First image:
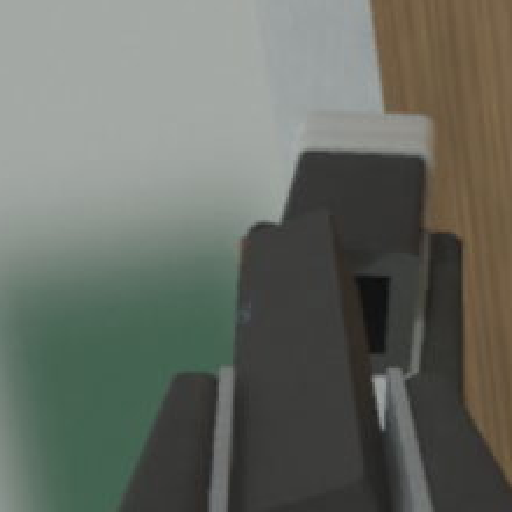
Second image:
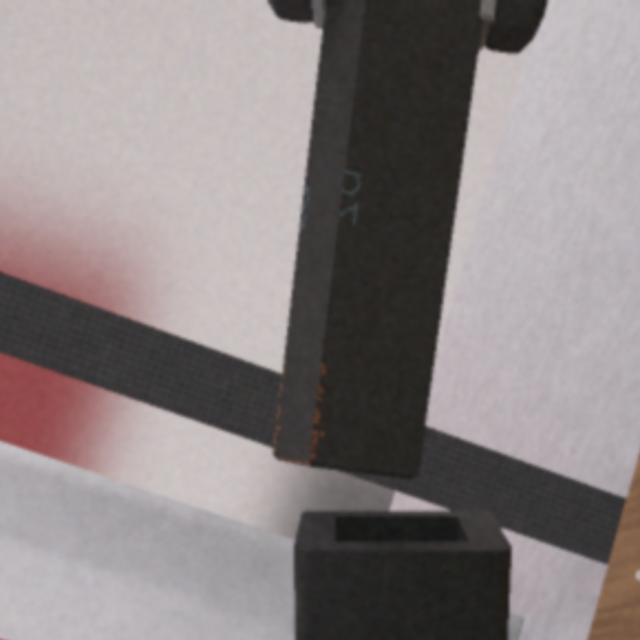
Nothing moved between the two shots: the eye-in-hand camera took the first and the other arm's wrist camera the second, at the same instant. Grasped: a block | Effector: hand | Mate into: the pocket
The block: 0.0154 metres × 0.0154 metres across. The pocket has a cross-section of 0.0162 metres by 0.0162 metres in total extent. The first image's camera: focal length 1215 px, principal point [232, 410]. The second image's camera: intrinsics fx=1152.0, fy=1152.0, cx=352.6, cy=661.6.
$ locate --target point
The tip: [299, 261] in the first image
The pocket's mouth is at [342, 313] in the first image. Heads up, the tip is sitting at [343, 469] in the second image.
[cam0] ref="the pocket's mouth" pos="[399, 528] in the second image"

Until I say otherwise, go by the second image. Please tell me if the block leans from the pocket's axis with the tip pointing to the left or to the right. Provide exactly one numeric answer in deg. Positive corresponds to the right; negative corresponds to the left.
-7
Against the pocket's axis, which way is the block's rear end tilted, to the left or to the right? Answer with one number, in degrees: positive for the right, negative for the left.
7
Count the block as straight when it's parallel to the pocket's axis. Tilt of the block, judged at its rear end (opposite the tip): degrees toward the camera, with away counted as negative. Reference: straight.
-7°
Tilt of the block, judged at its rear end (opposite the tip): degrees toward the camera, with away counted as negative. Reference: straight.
-7°
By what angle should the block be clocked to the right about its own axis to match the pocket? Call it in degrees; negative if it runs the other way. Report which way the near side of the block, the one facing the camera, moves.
-21
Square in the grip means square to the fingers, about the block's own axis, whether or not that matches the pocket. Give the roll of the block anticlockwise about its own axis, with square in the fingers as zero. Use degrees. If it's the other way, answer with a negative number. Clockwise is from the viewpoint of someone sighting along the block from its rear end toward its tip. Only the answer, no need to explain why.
21
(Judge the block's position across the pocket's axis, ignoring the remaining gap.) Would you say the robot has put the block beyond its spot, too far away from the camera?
Yes
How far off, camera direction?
13 mm too far from the camera.
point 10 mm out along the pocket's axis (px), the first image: [337, 342]
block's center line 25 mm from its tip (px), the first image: [303, 321]
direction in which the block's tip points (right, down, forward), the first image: [0.03, -0.47, 0.88]
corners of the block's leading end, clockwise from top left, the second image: [277, 460], [371, 471], [411, 479], [311, 467]
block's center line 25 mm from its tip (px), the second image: [367, 278]
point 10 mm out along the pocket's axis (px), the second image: [400, 448]
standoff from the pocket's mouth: 6 mm
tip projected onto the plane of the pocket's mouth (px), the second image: [343, 510]
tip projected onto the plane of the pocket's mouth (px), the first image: [303, 246]
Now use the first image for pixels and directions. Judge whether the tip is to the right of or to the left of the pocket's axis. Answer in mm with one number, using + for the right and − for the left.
-9
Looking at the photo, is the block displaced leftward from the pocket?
Yes
